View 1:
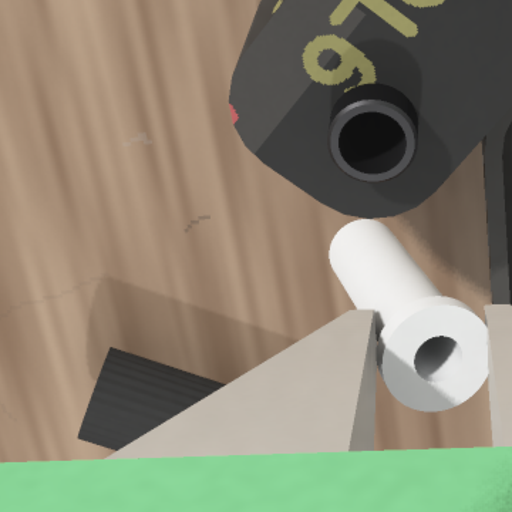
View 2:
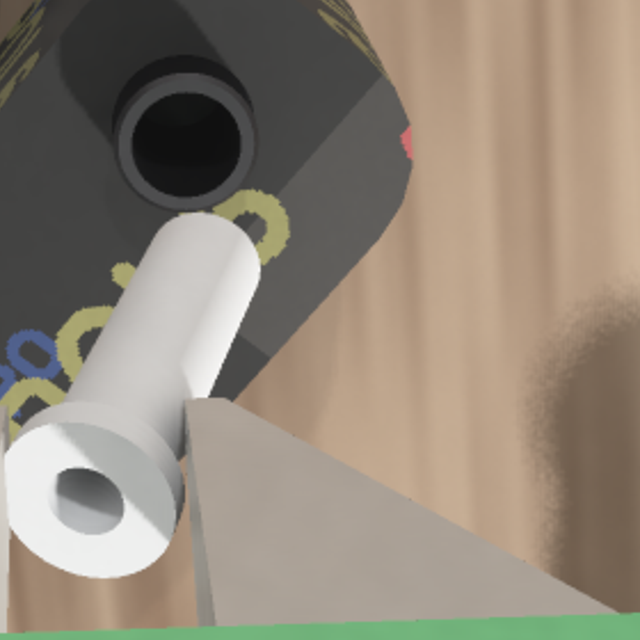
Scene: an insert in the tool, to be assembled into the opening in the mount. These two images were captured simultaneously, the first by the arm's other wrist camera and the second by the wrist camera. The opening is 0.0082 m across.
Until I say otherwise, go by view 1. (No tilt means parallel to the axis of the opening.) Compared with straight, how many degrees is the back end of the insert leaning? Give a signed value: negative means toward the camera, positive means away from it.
-10°
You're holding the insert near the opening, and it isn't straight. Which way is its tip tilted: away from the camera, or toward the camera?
away
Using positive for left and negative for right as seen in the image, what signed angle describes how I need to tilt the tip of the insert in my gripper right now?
-15°
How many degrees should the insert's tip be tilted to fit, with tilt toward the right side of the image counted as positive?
15°
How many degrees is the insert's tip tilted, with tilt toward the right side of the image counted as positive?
-15°
